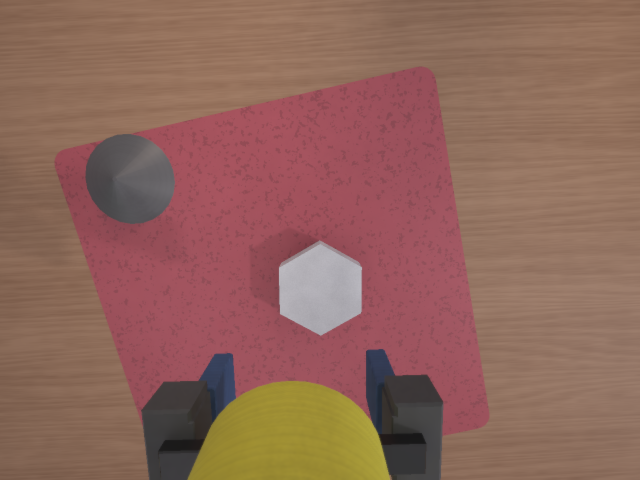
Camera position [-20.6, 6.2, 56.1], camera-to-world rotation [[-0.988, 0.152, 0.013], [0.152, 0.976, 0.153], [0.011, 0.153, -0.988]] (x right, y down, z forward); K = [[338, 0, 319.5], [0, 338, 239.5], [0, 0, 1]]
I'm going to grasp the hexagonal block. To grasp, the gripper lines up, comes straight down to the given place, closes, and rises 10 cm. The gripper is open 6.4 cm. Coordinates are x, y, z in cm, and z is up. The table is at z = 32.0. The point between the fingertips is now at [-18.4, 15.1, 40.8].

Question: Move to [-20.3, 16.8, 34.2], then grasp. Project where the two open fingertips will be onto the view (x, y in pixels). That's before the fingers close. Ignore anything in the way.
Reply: [289, 343] and [382, 340]

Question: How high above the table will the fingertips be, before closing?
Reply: 2.2 cm

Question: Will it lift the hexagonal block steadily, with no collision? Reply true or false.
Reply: false
